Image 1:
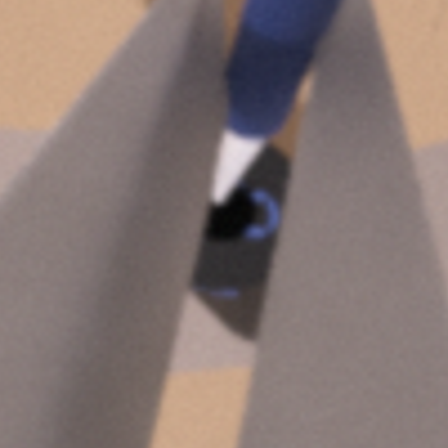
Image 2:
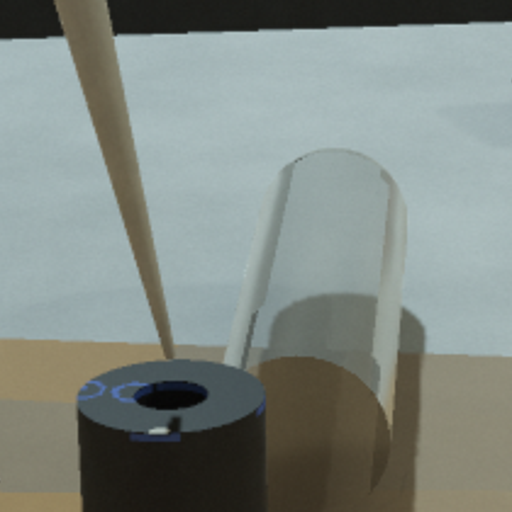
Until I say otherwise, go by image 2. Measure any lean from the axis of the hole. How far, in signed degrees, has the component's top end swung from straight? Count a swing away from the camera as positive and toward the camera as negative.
+2°

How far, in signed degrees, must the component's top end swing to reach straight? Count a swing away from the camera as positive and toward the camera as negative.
-2°

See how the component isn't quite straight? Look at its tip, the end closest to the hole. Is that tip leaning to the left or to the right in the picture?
Right

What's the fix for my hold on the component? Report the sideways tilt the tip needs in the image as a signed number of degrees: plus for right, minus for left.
-11°
